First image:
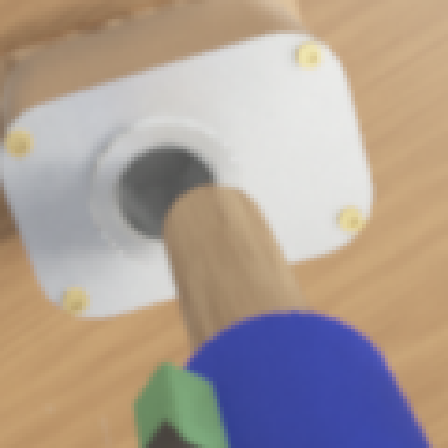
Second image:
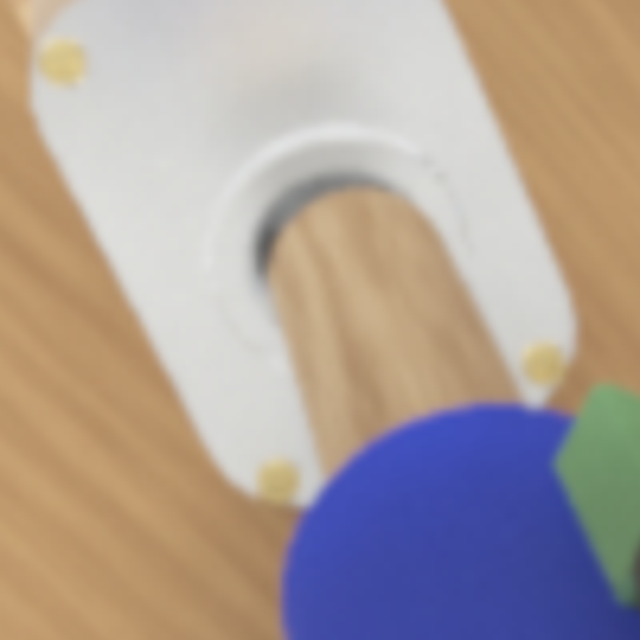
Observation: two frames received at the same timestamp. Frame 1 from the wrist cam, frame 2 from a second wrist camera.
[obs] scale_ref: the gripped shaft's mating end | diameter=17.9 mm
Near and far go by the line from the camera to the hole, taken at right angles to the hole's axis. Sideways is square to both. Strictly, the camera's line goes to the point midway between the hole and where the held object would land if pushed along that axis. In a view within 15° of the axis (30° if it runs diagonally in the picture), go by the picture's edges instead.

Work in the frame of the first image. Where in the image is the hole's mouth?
[167, 196]
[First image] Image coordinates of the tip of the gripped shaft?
[215, 234]
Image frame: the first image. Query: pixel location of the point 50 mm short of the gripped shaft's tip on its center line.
[265, 369]
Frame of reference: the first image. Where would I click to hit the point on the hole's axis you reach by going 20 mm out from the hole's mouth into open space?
[179, 235]
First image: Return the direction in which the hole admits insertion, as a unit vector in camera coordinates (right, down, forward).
[0.00, -0.53, 0.85]
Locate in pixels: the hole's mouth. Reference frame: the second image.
[341, 260]
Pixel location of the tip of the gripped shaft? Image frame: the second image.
[360, 275]
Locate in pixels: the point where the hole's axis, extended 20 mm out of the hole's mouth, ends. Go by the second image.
[368, 330]
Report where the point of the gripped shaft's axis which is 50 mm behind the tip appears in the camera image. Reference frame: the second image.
[450, 505]
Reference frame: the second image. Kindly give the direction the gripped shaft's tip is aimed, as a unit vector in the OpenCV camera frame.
[0.00, -0.53, 0.85]
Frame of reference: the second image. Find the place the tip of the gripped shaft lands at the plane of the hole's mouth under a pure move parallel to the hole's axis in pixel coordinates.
[333, 208]
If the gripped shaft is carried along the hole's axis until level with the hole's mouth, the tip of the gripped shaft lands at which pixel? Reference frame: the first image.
[200, 195]
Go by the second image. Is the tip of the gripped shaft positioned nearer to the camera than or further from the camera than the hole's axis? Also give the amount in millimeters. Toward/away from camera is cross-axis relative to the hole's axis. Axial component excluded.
Nearer, 5.9 mm
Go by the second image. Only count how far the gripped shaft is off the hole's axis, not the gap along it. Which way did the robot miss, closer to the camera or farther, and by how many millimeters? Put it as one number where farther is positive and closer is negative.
-5.9 mm
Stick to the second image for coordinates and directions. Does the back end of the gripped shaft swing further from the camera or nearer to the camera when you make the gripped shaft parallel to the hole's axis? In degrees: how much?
0°
